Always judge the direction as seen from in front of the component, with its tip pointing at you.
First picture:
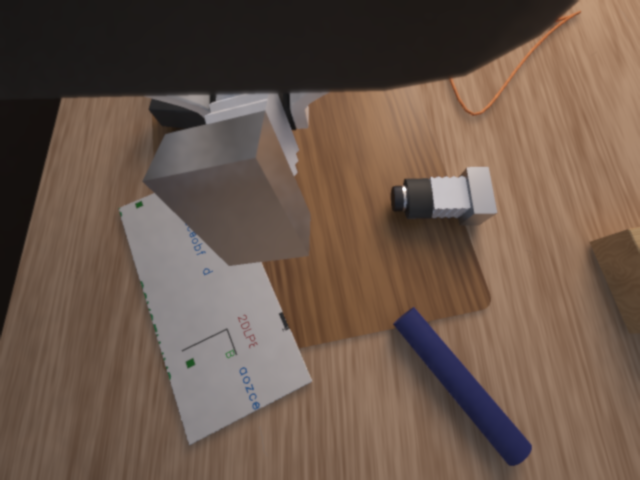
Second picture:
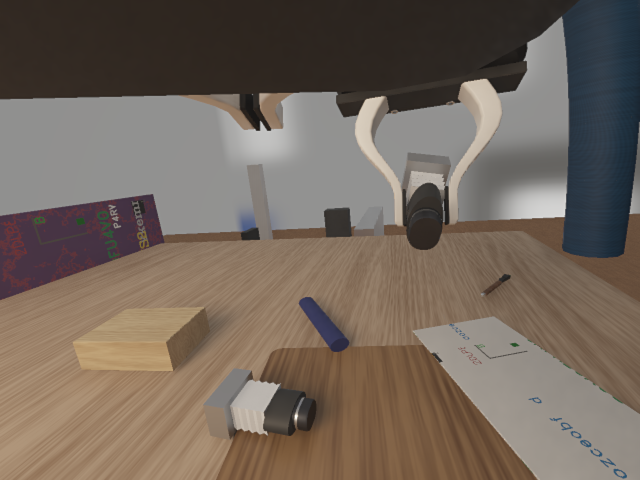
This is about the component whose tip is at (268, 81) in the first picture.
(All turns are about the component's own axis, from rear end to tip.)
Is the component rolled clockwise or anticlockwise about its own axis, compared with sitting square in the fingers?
Clockwise
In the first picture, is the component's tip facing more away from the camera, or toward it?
Away
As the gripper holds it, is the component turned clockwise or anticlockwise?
Clockwise
